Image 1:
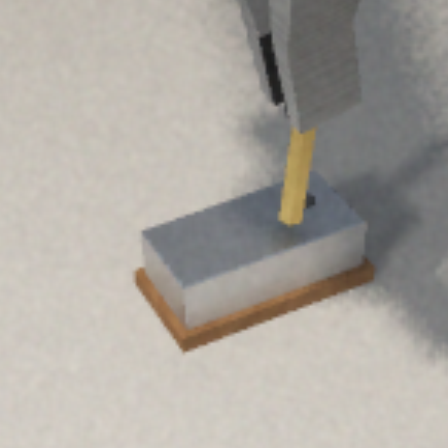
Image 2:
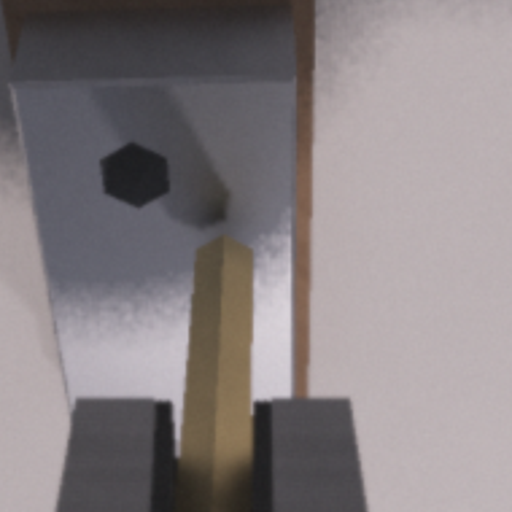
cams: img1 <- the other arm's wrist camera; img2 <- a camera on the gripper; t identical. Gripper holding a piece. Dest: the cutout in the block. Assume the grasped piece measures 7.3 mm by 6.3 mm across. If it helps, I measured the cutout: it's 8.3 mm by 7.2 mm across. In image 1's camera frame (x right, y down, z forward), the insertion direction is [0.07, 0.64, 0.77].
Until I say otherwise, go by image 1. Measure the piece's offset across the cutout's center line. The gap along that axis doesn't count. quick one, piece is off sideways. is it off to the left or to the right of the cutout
to the left
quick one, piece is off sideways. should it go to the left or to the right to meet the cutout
to the right
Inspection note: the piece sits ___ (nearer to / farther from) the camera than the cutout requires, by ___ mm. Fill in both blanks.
Nearer to, 12.7 mm
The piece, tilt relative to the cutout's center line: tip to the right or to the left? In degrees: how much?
Left, 7°
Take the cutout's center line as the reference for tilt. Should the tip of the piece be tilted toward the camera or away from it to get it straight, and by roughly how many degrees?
Away from the camera, 5°
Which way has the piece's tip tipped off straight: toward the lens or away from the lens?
Toward the lens, by 5°.
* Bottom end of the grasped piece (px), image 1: (290, 219)
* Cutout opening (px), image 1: (302, 200)
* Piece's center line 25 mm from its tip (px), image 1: (302, 138)
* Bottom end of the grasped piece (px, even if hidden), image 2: (224, 262)
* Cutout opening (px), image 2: (135, 176)
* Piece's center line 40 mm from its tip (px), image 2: (214, 488)
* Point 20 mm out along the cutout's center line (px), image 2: (123, 292)
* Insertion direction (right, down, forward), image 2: [0.00, -0.74, 0.68]
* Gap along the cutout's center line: 3.1 mm
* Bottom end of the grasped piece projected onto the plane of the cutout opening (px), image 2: (224, 245)
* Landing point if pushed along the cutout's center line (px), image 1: (290, 228)
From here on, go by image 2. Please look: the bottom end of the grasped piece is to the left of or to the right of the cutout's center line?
Right
